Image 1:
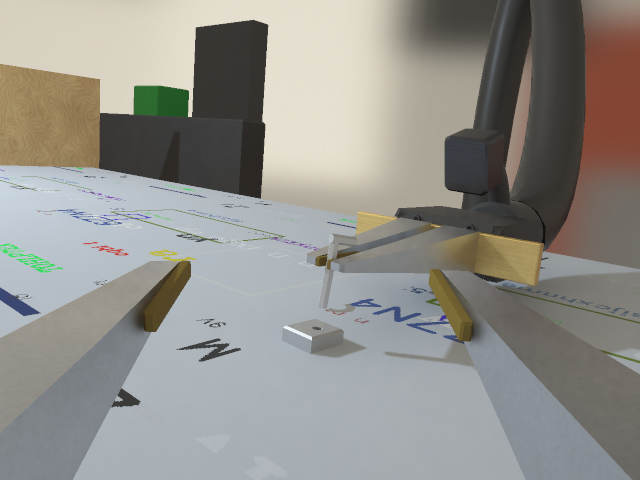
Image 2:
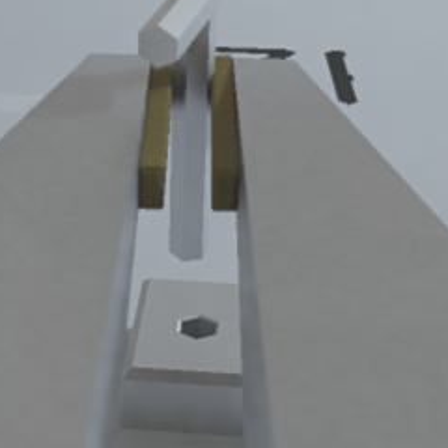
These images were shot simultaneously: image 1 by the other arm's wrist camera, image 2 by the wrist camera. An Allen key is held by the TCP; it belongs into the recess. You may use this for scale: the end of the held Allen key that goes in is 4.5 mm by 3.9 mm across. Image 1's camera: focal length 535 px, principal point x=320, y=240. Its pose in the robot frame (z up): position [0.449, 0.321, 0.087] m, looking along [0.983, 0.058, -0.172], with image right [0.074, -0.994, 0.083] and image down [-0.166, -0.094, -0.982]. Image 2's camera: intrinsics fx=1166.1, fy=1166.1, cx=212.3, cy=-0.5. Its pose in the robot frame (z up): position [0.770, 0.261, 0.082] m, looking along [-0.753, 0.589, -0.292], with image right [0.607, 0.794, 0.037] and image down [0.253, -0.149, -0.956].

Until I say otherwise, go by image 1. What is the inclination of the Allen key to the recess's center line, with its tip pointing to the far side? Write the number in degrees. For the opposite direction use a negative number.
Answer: -6

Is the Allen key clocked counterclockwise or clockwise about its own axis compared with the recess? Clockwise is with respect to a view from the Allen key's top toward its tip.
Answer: Clockwise

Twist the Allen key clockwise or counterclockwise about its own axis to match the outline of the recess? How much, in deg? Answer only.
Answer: Counterclockwise, 15°

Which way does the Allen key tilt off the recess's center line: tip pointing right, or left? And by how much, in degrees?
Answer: Left, 6°

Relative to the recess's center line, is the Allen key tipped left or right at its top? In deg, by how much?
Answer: Right, 6°

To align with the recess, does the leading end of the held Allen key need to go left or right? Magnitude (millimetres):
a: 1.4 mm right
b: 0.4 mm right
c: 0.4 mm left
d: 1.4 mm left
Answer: d

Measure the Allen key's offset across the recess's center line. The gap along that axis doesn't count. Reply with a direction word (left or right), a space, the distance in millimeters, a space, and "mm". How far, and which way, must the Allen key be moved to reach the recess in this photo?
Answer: left 1.4 mm
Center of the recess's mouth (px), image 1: x=317, y=328
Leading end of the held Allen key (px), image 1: x=322, y=307
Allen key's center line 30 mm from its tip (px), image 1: x=334, y=241
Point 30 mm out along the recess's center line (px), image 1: x=323, y=262
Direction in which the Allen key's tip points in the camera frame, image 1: [-0.18, 0.98, 0.07]
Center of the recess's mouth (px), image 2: x=197, y=326
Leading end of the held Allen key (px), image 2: x=188, y=251
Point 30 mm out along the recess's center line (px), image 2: x=207, y=80
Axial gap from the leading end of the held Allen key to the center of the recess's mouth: 9.9 mm
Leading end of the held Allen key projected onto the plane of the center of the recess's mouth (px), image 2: x=186, y=329
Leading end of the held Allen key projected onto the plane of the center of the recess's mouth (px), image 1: x=320, y=328
